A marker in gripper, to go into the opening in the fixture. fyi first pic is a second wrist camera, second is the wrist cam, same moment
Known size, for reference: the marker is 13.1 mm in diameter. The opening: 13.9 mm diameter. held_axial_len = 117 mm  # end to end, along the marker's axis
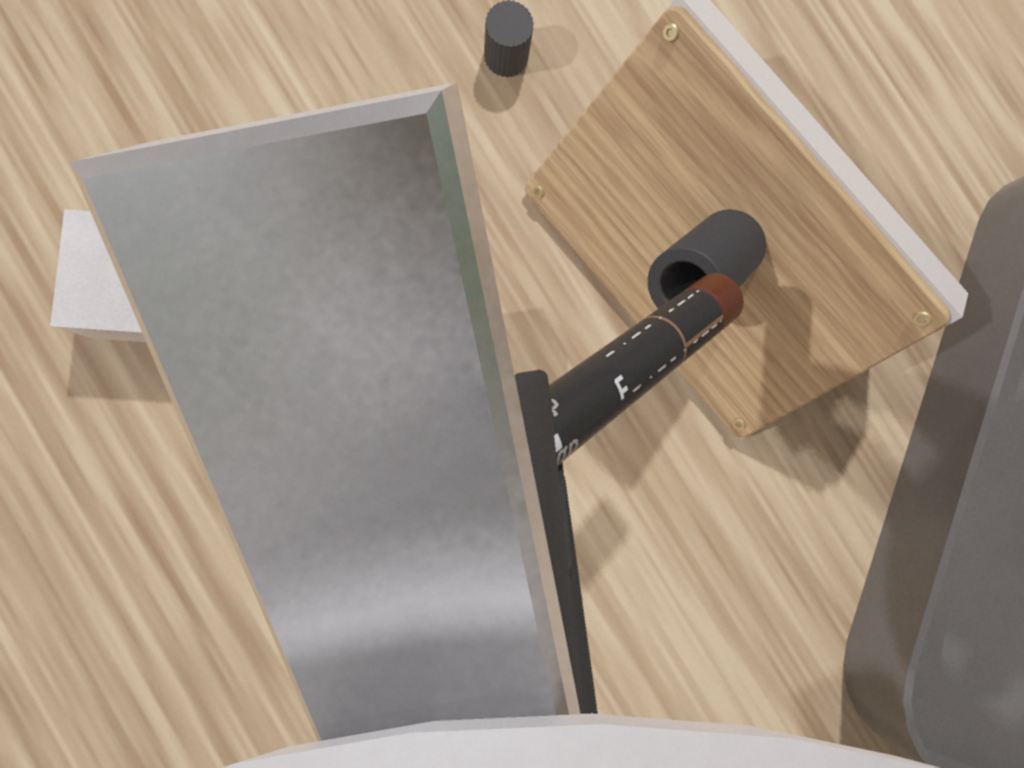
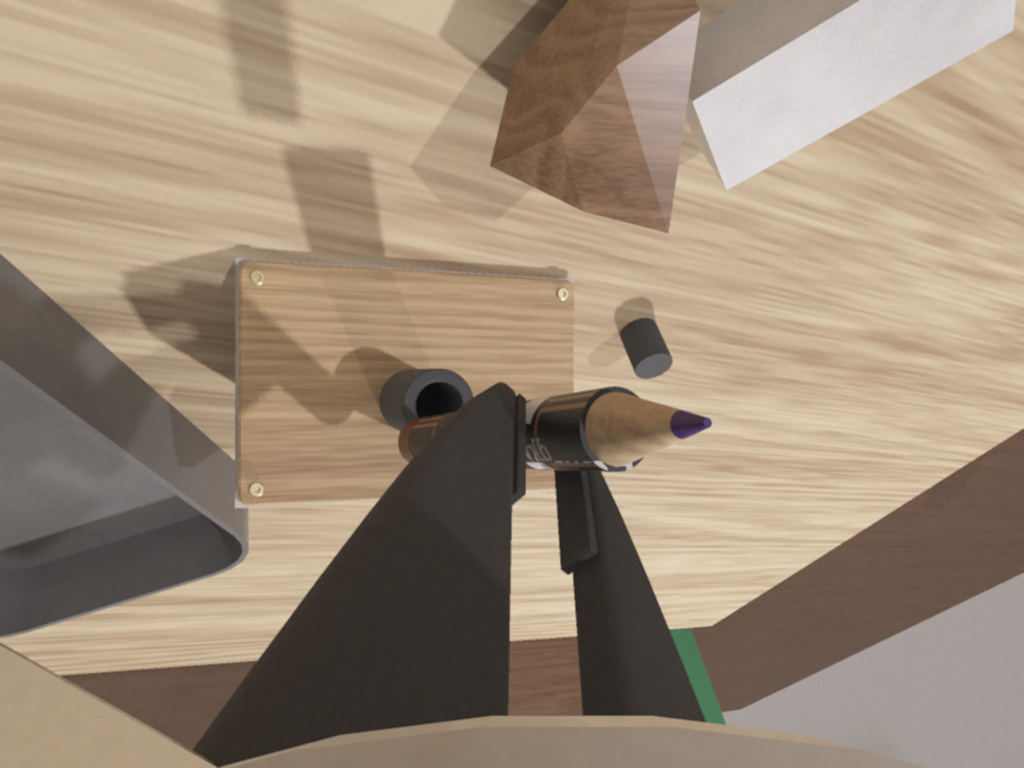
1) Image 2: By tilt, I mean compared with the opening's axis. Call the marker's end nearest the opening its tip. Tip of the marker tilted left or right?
Left
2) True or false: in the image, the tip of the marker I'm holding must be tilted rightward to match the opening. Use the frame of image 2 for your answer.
True
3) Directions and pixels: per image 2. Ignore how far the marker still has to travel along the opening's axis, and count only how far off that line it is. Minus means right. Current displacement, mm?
7.5 mm
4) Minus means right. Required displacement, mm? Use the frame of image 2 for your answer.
-7.5 mm
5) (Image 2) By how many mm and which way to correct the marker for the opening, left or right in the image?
7.5 mm right
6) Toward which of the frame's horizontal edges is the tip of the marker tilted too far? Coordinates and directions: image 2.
Toward the bottom edge
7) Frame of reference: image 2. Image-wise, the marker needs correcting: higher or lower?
Higher
